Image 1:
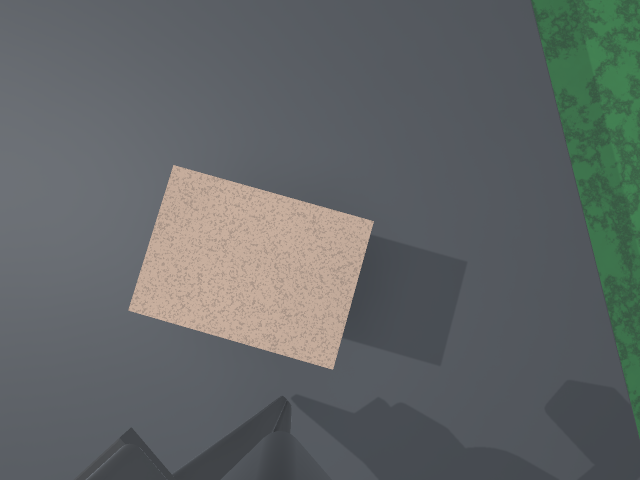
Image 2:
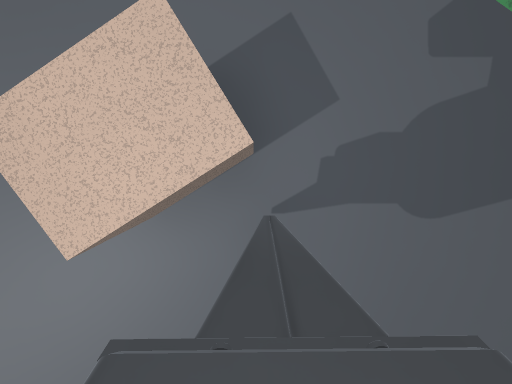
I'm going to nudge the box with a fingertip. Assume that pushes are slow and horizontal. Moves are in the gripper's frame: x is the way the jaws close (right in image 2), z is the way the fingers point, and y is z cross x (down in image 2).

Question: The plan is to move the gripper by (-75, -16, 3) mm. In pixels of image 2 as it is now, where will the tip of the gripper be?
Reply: (150, 191)

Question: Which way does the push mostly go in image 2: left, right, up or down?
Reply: left

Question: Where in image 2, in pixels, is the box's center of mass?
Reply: (153, 142)

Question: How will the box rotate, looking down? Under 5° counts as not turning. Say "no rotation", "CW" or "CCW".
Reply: CW
